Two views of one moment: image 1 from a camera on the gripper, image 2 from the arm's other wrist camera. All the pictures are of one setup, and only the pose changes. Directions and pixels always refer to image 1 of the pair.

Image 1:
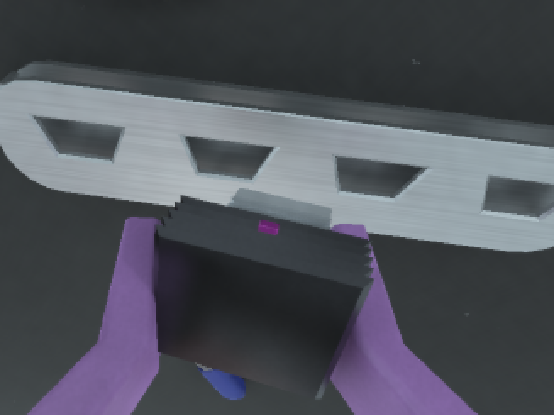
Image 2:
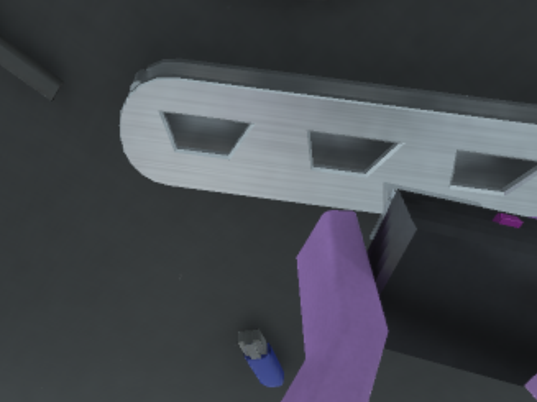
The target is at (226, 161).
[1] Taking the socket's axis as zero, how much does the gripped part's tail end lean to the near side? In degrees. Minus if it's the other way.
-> 14

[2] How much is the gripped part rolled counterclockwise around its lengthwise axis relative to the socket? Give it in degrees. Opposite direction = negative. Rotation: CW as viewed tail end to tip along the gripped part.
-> 0

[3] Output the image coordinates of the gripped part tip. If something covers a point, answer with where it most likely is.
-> (281, 213)

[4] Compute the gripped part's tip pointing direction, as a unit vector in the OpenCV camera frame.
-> [0.27, -0.56, 0.78]

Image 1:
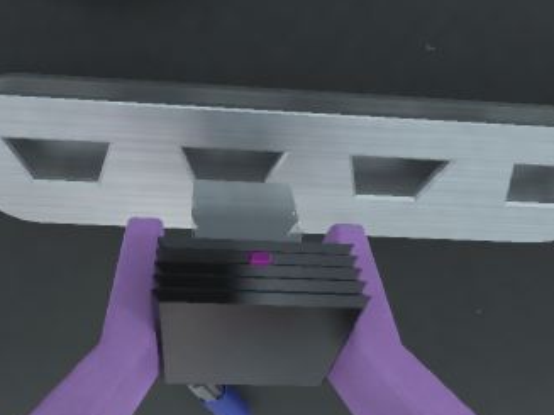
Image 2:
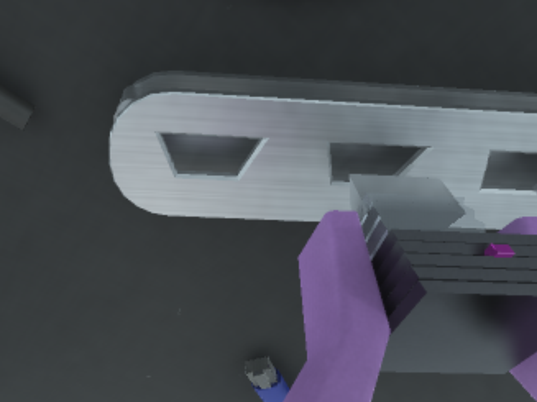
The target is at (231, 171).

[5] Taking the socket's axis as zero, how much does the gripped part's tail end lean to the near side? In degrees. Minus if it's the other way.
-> -1

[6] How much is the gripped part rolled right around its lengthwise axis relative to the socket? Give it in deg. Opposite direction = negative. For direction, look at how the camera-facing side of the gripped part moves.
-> 0

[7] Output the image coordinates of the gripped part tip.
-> (240, 197)

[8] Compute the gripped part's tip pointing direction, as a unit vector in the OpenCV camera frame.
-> [-0.01, -0.75, 0.66]
